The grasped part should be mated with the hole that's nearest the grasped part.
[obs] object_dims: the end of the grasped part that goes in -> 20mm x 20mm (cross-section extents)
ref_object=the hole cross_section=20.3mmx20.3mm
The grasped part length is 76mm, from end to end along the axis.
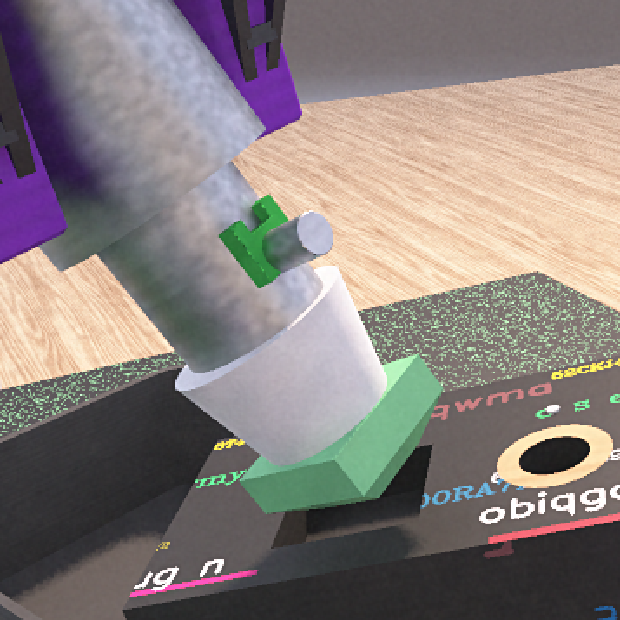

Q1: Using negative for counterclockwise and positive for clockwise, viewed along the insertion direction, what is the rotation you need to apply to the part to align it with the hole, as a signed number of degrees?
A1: -29°
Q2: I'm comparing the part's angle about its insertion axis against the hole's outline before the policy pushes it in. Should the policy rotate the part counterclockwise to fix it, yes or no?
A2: Yes.
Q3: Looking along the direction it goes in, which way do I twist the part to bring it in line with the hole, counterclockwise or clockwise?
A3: Twist it 29° counterclockwise.
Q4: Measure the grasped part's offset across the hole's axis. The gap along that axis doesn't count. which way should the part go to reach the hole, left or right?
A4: left
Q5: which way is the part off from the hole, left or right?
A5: right
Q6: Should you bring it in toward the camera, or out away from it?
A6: Out away from it
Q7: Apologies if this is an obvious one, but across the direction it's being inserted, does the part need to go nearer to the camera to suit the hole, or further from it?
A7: further
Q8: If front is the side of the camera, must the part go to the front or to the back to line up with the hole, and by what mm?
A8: To the back, 6.9 mm.
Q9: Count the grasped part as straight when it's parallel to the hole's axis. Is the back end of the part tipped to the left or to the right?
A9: left
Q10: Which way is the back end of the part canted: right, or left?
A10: It's canted left.
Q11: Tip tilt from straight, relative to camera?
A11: 4° toward the camera.
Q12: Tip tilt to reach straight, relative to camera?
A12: 4° away from the camera.
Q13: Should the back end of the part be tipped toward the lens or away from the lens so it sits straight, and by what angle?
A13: Toward the lens, 4°
